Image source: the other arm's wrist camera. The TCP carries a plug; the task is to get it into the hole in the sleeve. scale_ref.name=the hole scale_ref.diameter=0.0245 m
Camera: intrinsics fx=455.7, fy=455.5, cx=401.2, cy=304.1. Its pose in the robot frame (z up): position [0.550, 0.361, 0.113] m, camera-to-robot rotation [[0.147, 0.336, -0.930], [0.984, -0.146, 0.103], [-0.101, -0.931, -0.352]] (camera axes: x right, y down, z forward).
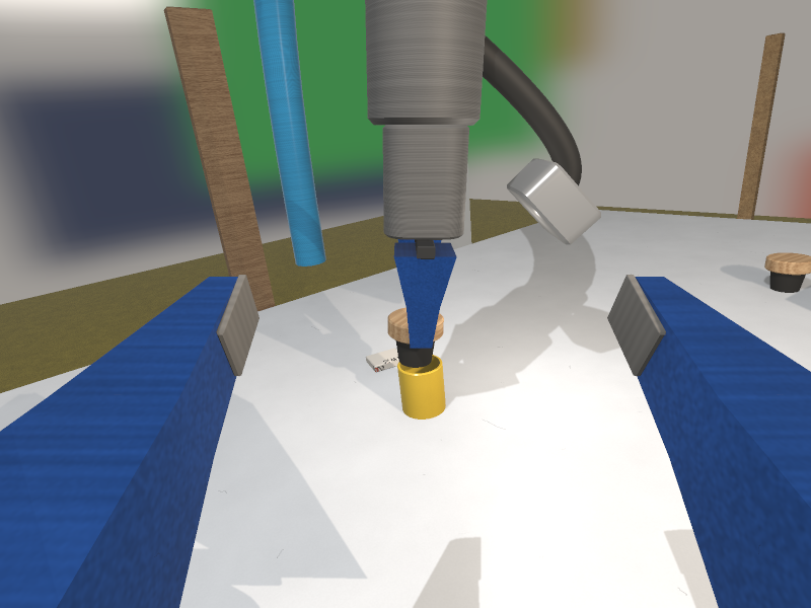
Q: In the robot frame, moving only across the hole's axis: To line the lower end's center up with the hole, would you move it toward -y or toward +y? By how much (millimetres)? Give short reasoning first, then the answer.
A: Move to the right ≈ 2.6 mm, along [0.13, 0.99, 0.00]
Move away from the viewer ≈ -3.1 mm, along [-0.99, 0.13, 0.00]
y: 2.6 × 0.99 + -3.1 × 0.13 = 2.2 mm
Answer: 2.2 mm +y

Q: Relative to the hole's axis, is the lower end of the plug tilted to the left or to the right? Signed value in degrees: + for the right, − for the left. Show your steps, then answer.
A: Lower end at (415, 359)
10 mm back along its center line: (415, 345)
If it were straight, that would be at (413, 345)
The difference has a component of 1.7 px to the right
At about 1.65 px/mm, that's 1.7 / 1.65 = 1.0 mm
Its upper end leans asin(1.0 / 10) = 6° that way, so its lower end points to the left
Answer: -6

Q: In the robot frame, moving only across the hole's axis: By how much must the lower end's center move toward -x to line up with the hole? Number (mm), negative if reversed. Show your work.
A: Move to the right ≈ 2.6 mm, along [0.13, 0.99, 0.00]
Move away from the viewer ≈ -3.1 mm, along [-0.99, 0.13, 0.00]
x: 2.6 × 0.13 + -3.1 × -0.99 = 3.4 mm
Answer: -3.4

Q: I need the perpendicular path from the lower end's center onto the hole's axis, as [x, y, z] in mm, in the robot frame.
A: [3.4, 2.2, 0.0]

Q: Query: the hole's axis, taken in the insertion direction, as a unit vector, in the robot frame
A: [0.00, 0.00, -1.00]

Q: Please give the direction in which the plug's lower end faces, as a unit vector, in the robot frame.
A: [-0.02, -0.10, -0.99]

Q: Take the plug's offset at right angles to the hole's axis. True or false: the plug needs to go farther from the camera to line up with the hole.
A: False

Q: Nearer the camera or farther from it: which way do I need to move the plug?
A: Nearer the camera.

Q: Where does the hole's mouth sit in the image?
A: (419, 363)

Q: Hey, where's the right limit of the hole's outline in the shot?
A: (439, 361)

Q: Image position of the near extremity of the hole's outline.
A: (420, 373)

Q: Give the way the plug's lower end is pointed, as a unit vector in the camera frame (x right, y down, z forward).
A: [0.00, 0.93, 0.36]

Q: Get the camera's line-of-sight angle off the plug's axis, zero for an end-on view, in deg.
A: 62

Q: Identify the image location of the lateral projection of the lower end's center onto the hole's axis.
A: (419, 361)

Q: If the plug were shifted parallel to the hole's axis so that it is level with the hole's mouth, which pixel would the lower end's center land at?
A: (415, 361)

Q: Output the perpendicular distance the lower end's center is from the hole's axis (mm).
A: 4.1
